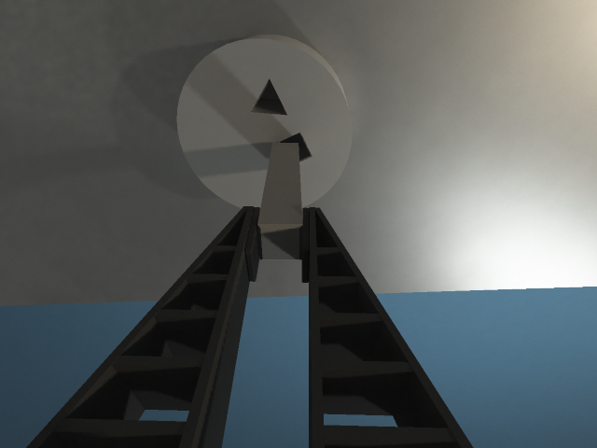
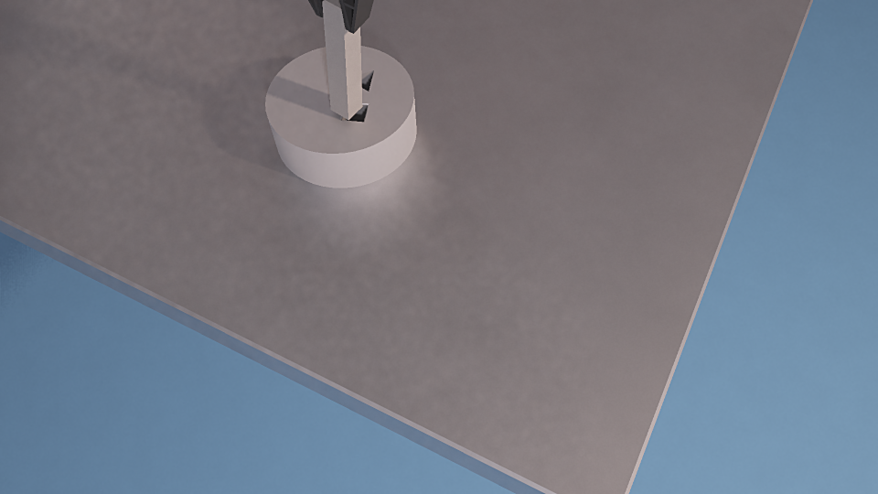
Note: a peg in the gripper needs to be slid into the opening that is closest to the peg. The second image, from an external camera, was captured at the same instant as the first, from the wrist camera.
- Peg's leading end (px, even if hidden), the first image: (285, 154)
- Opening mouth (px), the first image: (293, 150)
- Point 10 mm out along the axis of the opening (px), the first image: (292, 156)
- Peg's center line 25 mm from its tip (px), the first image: (284, 171)
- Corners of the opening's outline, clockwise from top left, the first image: (275, 143), (299, 132), (310, 156), (287, 166)
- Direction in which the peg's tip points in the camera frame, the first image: [-0.02, -0.52, 0.85]
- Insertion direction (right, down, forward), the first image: [0.06, -0.56, 0.83]
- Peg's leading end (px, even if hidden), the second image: (346, 109)
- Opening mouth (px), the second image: (354, 111)
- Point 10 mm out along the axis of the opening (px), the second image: (352, 100)
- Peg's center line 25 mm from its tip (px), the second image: (345, 81)
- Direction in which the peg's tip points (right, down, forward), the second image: [-0.07, 0.53, 0.84]
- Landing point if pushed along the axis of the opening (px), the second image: (347, 111)
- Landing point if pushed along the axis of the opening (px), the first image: (286, 153)

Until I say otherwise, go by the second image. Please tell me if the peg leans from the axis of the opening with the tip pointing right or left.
Left

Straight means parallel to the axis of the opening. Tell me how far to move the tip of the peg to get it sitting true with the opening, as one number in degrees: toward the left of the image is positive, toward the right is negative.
-5°

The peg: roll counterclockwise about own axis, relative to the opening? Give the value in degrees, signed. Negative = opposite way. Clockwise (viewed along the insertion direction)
-26

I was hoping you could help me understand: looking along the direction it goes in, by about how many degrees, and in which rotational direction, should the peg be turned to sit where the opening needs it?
26° counterclockwise

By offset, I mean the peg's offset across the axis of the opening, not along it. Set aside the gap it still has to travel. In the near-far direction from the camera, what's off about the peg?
It's too far from the camera.

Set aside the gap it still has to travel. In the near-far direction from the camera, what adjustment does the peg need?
Move it nearer the camera.

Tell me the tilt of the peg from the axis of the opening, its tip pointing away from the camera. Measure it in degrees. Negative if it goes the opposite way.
1

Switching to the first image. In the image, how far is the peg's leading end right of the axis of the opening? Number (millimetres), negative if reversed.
-4

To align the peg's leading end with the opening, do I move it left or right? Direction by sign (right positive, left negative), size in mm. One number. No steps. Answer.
4

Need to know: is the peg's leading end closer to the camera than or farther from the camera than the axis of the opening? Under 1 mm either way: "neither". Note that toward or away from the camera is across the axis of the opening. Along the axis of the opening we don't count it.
Farther

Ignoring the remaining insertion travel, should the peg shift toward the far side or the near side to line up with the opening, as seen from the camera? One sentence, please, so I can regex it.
It should shift toward the near side.
